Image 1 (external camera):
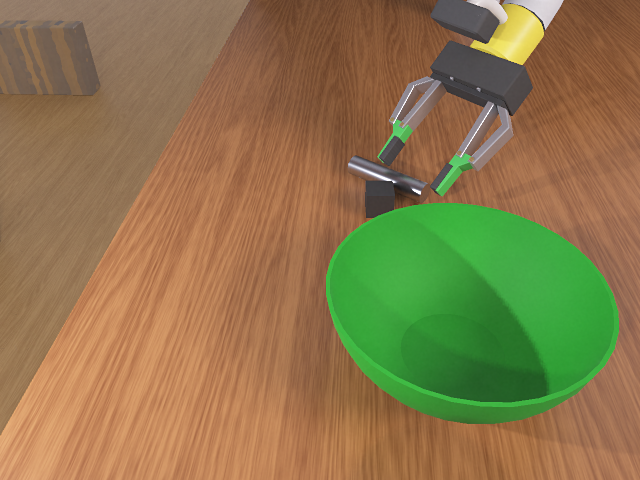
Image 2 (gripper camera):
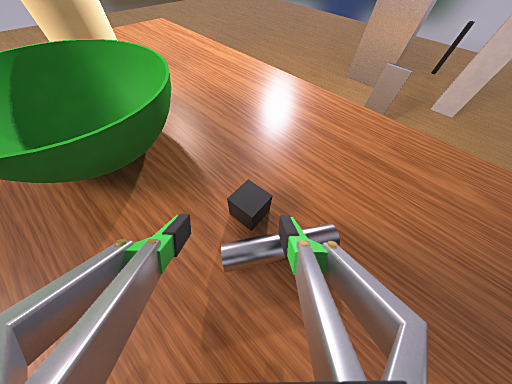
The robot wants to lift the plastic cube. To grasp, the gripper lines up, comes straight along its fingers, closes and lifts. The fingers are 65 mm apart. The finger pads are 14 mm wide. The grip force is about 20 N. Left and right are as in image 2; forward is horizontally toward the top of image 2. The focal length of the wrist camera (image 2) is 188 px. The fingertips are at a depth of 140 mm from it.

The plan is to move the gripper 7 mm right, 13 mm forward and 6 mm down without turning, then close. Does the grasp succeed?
No

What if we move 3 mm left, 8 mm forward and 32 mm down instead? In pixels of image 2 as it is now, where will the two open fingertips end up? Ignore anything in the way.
(197, 231) and (269, 231)

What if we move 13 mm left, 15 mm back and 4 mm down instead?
(170, 245) and (262, 246)

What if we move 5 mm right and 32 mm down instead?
(205, 239) and (279, 240)

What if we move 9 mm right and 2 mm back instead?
(202, 226) and (290, 227)
